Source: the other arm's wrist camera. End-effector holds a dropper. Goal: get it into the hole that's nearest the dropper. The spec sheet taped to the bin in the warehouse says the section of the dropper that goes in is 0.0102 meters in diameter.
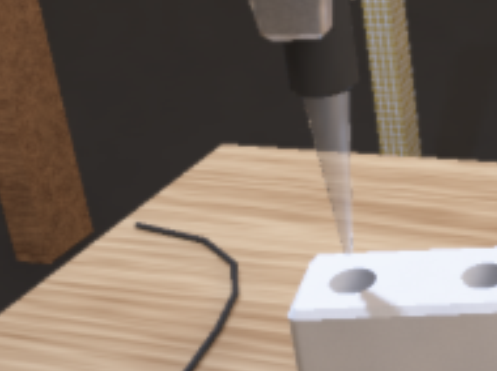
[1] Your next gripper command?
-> It's lined up and straight, so guide it straight in.
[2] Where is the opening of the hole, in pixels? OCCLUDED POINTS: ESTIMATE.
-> (352, 280)
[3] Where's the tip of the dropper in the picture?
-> (348, 253)
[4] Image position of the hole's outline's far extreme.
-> (350, 268)
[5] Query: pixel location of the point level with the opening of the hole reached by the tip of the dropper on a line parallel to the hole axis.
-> (352, 281)
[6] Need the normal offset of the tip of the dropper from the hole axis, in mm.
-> 0.3 mm
